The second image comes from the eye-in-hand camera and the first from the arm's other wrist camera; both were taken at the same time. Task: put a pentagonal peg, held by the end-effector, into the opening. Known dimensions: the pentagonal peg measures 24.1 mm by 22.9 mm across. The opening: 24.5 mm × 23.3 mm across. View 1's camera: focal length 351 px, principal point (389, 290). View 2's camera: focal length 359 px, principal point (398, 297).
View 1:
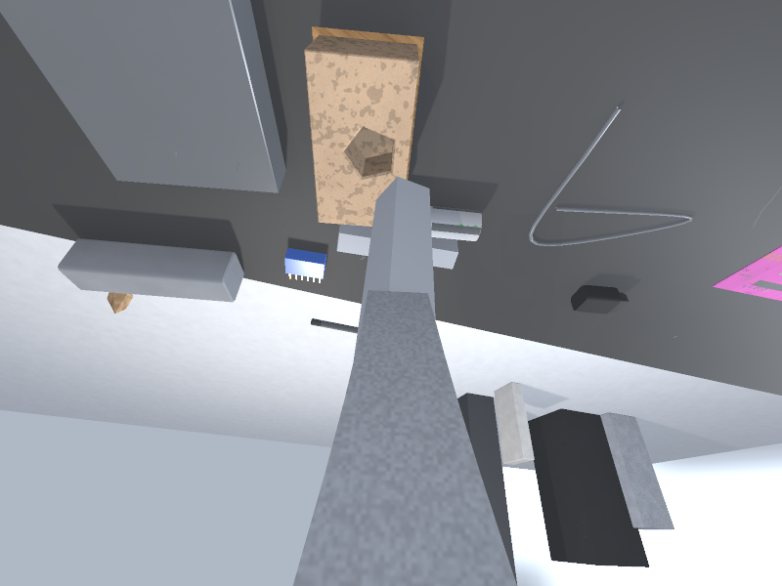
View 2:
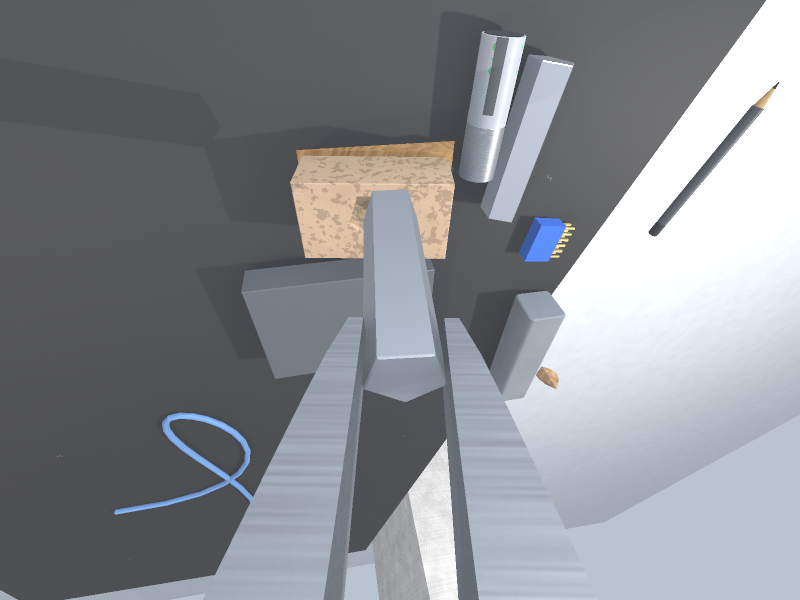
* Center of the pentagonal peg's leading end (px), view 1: (404, 201)
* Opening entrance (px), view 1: (370, 154)
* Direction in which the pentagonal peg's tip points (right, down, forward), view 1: [0.05, -0.73, 0.68]
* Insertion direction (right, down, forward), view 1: [0.03, -0.70, 0.71]
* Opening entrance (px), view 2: (372, 216)
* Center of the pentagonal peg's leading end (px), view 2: (390, 210)
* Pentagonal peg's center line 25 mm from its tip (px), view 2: (393, 244)
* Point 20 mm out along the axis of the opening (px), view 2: (370, 238)
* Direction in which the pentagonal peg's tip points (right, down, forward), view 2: [-0.07, -0.70, 0.71]
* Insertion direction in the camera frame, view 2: [-0.01, -0.69, 0.73]
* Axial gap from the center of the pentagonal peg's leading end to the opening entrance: 24.1 mm
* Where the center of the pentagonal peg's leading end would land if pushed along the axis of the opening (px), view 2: (390, 185)
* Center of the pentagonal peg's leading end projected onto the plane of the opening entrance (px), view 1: (404, 176)

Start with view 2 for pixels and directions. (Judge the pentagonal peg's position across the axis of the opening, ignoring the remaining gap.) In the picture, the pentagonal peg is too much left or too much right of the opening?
Too much right

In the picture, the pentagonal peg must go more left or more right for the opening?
More left

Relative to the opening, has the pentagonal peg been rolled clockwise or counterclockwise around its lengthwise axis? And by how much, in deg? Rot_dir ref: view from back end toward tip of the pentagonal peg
1 degree counterclockwise

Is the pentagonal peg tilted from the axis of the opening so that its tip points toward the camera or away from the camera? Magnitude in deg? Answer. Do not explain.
1 degree toward

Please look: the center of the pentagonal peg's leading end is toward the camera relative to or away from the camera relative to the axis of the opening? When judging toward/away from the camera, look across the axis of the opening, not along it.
Toward

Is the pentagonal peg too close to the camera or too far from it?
Too close

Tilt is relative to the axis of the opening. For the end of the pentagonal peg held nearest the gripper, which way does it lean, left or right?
right

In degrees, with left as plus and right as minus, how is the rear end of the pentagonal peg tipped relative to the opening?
-3°
